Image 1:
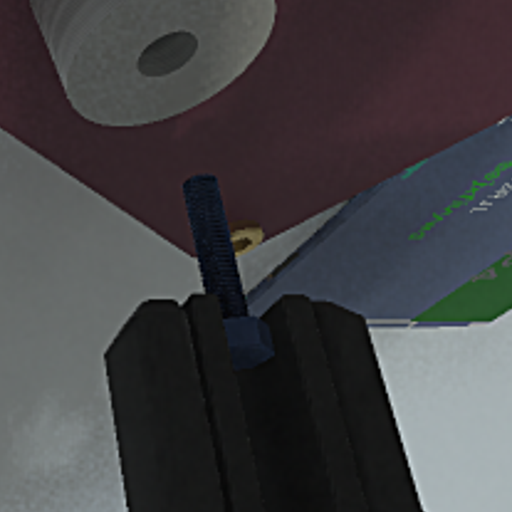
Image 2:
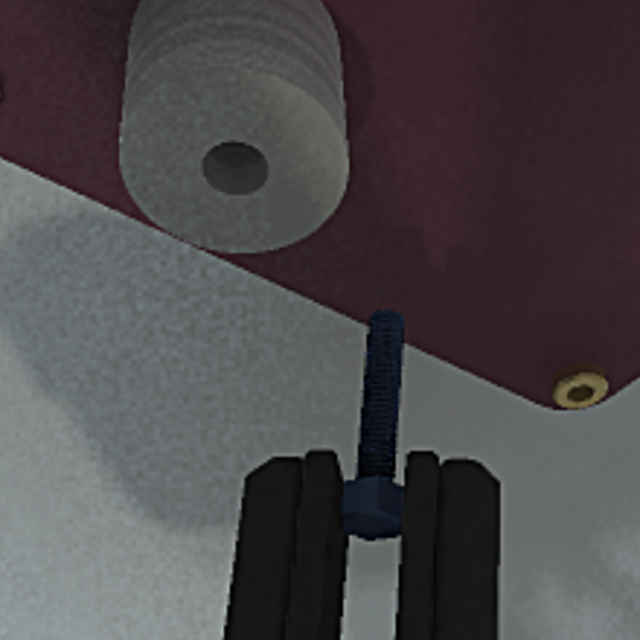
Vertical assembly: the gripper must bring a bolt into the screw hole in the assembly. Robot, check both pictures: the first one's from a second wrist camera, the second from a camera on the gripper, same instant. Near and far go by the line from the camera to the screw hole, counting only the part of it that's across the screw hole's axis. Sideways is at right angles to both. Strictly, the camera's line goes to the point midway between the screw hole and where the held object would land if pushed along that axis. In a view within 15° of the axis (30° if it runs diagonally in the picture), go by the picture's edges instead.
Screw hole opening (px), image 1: (167, 54)
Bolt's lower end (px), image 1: (199, 182)
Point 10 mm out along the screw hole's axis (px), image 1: (214, 148)
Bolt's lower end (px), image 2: (386, 319)
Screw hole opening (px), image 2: (235, 169)
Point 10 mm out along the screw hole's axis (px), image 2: (234, 279)
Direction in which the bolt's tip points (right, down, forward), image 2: [0.06, -0.90, 0.42]
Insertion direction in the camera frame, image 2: [-0.07, -0.86, 0.51]
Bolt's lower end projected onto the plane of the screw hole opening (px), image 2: (386, 316)
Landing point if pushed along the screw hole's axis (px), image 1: (198, 179)

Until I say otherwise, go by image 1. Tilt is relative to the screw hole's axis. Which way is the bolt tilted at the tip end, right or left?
Right

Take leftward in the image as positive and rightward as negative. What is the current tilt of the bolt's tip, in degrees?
-9°

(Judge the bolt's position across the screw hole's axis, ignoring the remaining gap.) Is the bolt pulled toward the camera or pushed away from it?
pushed

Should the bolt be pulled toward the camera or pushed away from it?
pulled

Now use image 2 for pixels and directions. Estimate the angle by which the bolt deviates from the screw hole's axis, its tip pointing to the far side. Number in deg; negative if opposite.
-6

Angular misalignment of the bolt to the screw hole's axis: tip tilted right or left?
Right
